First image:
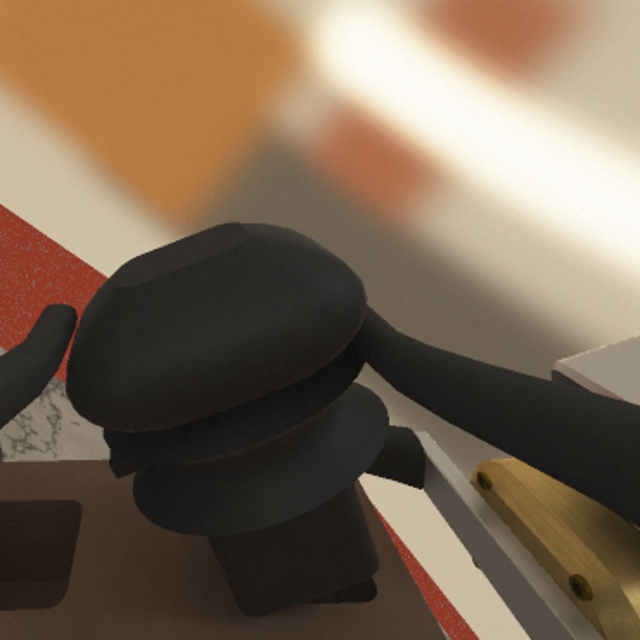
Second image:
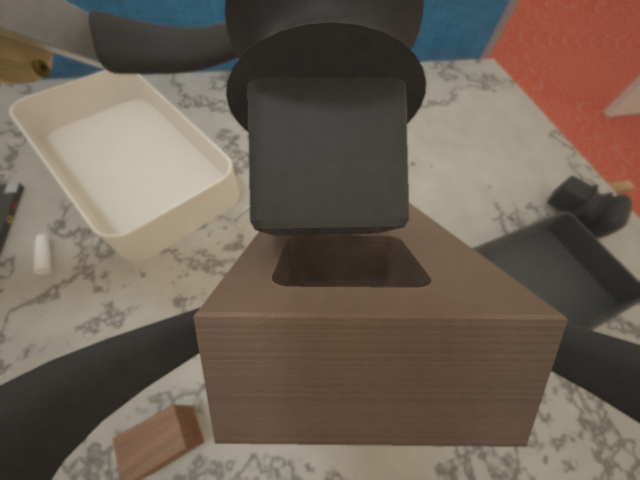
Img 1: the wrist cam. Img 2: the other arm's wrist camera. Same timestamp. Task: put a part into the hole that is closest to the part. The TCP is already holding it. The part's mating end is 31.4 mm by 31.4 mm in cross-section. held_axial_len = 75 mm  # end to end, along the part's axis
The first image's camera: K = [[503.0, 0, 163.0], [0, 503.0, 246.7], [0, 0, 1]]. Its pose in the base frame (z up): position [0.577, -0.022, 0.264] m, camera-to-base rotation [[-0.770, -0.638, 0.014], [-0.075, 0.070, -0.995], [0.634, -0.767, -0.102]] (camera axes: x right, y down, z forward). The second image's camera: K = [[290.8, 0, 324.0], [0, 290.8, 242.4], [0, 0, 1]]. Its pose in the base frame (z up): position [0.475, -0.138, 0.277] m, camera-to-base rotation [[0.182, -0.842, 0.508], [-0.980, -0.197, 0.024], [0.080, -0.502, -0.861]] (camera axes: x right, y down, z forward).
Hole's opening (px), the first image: (289,542)
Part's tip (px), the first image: (292,539)
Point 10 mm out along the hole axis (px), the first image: (291,508)
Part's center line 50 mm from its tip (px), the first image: (221,359)
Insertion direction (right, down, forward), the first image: [0.02, 0.97, 0.24]
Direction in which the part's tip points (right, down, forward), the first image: [0.36, 0.90, 0.26]
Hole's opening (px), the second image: (347,255)
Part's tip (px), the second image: (327,231)
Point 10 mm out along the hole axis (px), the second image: (348,215)
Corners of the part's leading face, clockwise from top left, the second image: (250,229), (410,226), (376,233), (273,235)
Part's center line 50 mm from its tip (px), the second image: (323,25)
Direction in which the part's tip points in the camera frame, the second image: [0.02, 1.00, -0.02]
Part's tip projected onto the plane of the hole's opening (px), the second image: (327,254)
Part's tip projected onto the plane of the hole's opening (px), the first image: (291,559)
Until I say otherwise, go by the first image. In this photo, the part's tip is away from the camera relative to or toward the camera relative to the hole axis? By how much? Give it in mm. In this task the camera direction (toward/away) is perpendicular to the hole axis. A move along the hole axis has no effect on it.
Toward, 4.8 mm
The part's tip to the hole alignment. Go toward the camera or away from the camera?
Away
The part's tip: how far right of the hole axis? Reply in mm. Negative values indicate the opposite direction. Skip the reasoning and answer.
0.6
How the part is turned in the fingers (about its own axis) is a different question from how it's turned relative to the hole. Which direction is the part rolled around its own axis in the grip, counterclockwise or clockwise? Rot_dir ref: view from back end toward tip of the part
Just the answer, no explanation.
Counterclockwise
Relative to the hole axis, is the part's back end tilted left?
Yes
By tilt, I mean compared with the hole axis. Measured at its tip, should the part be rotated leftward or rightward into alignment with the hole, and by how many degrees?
Leftward, 19°
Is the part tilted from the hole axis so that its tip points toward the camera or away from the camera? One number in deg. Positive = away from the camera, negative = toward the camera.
8
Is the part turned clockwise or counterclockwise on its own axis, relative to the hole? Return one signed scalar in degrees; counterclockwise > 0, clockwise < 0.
3
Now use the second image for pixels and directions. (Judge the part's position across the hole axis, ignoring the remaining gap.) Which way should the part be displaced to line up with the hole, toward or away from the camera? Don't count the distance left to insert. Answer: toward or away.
toward
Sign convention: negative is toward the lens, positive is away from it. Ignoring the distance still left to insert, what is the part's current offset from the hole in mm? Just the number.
0.7
